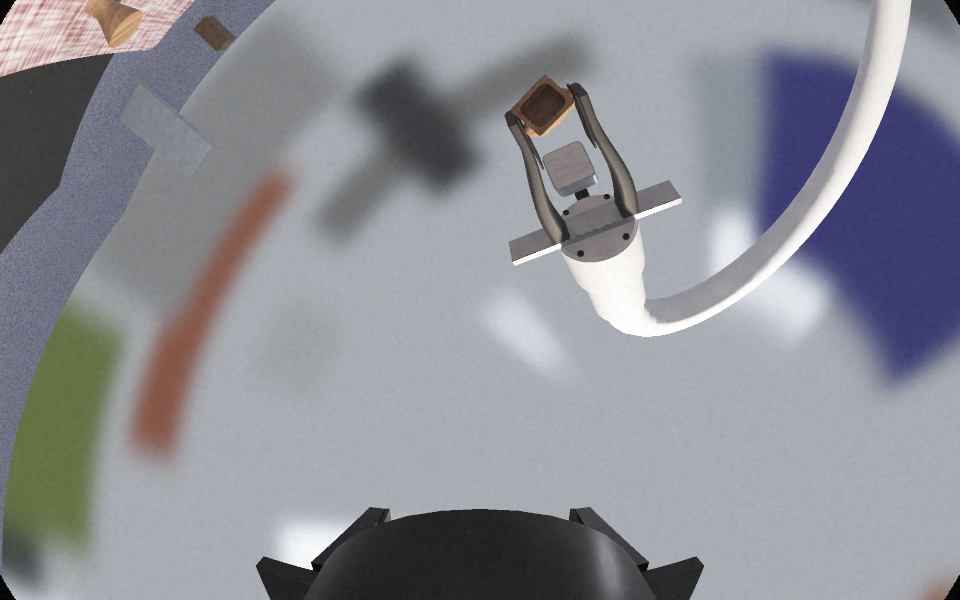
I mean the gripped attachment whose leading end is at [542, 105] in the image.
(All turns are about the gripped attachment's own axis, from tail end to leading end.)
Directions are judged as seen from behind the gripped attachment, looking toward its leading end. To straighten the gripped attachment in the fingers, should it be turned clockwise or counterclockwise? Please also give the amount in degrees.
counterclockwise, 22°
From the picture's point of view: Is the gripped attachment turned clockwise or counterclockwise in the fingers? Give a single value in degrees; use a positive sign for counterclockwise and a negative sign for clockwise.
22
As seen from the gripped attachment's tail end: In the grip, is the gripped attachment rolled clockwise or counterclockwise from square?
clockwise
